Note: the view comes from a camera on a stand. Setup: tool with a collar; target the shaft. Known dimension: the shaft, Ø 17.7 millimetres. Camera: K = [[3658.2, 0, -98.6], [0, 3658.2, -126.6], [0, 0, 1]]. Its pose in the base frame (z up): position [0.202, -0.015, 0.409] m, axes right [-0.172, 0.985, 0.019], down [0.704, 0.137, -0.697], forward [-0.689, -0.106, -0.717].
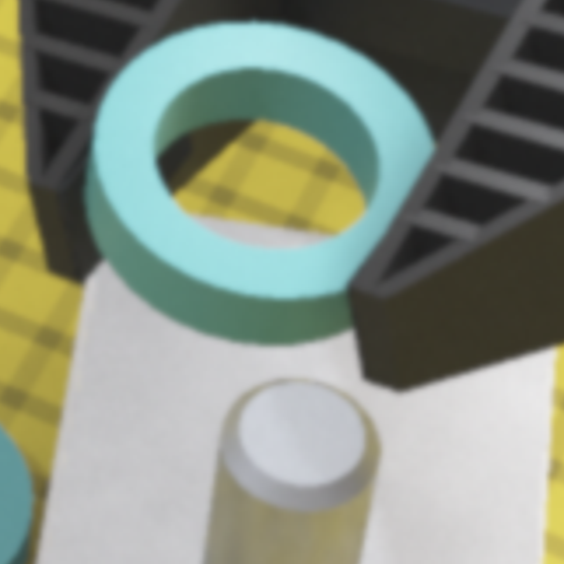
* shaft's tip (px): (302, 433)
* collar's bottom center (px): (254, 208)
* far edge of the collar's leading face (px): (275, 80)
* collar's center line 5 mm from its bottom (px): (261, 178)
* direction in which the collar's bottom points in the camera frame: [-0.07, 0.67, 0.74]
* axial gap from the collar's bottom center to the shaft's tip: 0.0327 m
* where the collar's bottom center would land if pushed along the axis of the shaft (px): (228, 395)
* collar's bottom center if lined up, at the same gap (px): (333, 246)
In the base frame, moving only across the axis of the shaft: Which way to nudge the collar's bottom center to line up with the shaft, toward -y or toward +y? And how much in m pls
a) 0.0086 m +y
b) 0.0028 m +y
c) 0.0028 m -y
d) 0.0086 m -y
a
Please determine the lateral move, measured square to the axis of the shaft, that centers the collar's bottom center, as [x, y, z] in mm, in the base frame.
[3.5, 8.6, 0.0]
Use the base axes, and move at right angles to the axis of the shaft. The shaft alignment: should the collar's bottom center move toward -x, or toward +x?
+x
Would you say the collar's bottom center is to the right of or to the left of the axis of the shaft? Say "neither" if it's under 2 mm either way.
left
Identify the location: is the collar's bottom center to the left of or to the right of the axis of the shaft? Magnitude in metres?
left, 0.0086 m
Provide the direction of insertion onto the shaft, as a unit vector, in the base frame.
[0.00, 0.00, -1.00]
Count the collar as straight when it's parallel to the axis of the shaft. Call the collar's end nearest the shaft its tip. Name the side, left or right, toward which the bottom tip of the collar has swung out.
left
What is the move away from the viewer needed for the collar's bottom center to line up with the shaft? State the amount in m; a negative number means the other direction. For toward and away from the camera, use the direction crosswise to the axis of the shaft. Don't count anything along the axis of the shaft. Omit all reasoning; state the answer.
-0.0034
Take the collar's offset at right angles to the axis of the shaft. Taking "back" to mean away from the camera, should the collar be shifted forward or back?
forward
